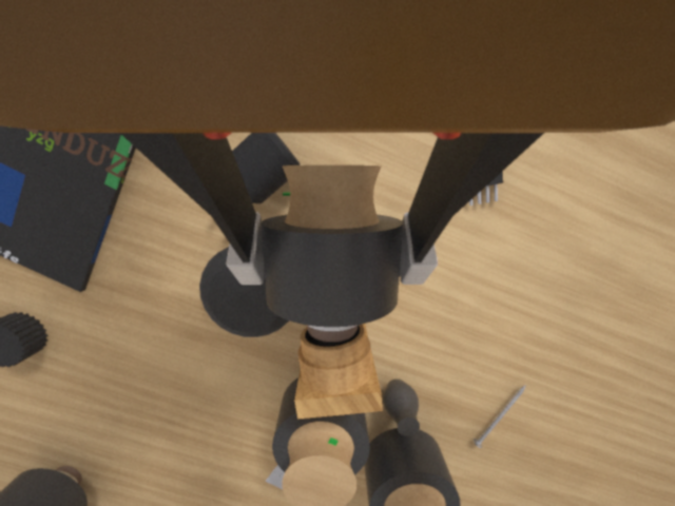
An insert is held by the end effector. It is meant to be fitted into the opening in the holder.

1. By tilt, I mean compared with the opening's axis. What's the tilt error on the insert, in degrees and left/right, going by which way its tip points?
6° left
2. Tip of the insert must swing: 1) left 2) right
2
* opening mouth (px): (332, 331)
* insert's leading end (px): (332, 328)
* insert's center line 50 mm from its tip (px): (332, 220)
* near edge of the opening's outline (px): (334, 346)
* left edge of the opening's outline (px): (304, 335)
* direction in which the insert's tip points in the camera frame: [0.00, 0.96, 0.28]
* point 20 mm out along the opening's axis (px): (327, 291)
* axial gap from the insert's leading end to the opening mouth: 1.3 mm
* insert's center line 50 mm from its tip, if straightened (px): (318, 220)
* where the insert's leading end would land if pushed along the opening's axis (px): (332, 331)
